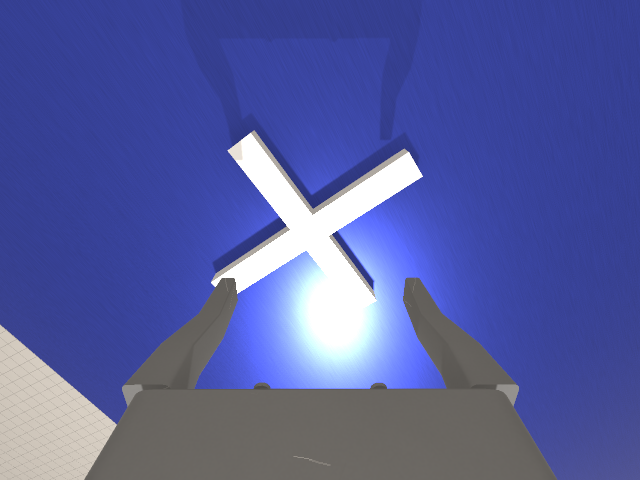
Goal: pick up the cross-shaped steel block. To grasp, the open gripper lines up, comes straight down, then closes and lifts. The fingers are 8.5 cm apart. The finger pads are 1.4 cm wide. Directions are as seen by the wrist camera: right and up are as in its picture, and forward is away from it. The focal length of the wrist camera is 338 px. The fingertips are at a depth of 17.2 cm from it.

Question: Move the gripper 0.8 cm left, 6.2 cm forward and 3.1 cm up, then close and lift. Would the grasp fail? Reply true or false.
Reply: true

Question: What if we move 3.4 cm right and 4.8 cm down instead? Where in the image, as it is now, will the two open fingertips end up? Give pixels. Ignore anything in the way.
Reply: [303, 385] and [471, 384]

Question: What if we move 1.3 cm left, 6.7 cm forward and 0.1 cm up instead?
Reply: [241, 275] and [362, 275]
